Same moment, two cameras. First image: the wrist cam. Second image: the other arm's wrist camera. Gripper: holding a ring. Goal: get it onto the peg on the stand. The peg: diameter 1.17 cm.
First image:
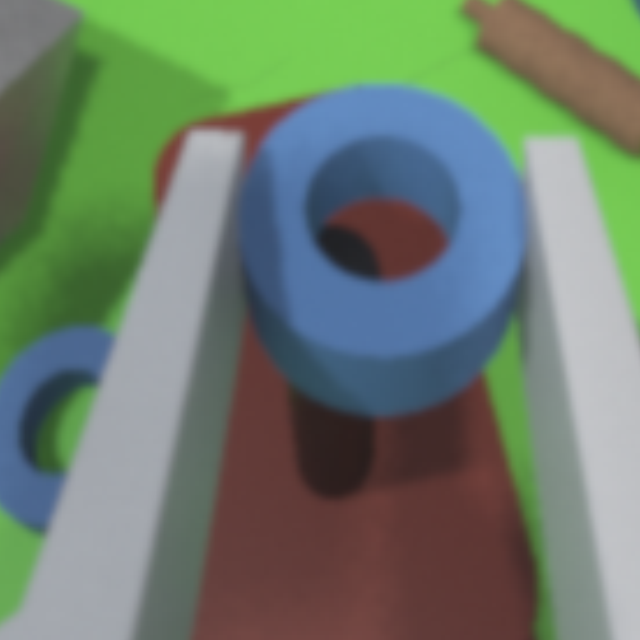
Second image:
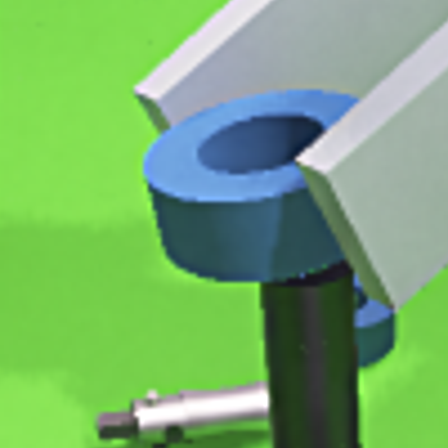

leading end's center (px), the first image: (381, 266)
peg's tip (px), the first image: (328, 278)
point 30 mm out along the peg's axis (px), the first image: (322, 142)
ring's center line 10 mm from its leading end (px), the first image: (382, 210)
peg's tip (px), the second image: (305, 267)
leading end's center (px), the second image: (277, 222)
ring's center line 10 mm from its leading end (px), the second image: (262, 149)
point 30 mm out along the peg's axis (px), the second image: (290, 24)
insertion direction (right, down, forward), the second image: [0.07, 0.87, 0.48]
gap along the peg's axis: 4.1 mm
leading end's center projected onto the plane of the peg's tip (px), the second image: (279, 252)
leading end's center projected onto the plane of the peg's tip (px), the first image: (380, 281)
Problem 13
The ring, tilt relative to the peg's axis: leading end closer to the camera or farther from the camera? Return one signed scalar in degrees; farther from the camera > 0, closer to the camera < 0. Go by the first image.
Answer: -8
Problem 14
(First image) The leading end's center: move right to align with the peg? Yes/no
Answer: no
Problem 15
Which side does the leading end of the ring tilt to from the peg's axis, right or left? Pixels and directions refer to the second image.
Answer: right
